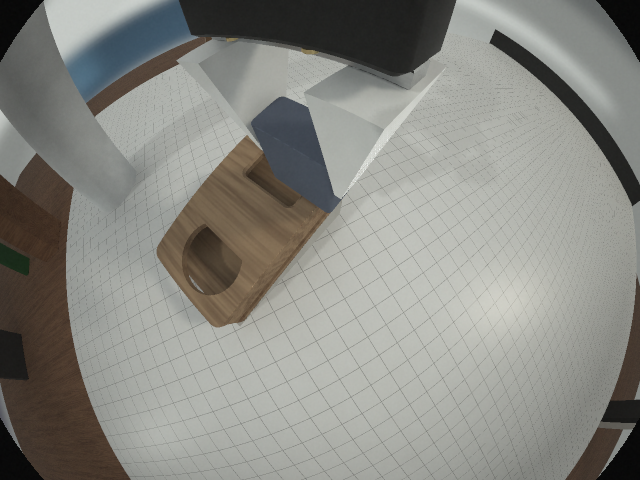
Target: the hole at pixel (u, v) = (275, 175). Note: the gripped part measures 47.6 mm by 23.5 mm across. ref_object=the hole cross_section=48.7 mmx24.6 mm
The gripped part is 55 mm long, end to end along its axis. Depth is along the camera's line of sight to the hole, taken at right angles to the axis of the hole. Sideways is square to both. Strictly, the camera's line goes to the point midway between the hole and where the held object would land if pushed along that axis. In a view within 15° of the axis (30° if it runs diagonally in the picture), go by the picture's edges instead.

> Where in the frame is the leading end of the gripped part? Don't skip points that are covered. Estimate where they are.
(310, 181)
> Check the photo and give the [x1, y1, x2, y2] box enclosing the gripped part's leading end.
[273, 152, 350, 214]
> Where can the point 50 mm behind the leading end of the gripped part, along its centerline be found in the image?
(303, 132)
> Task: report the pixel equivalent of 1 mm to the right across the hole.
1.4
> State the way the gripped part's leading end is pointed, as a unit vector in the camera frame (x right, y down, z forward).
[0.04, 0.21, 0.98]
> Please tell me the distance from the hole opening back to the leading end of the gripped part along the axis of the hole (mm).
4.6 mm
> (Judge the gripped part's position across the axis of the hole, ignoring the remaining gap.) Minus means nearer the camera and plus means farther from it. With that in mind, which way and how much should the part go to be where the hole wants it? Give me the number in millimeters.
+18.3 mm
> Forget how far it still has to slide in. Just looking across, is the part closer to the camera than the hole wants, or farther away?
closer
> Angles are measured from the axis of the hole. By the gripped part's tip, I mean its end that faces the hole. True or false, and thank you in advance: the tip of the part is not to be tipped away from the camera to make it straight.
True
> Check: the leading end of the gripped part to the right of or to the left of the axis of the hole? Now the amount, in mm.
right, 20.1 mm
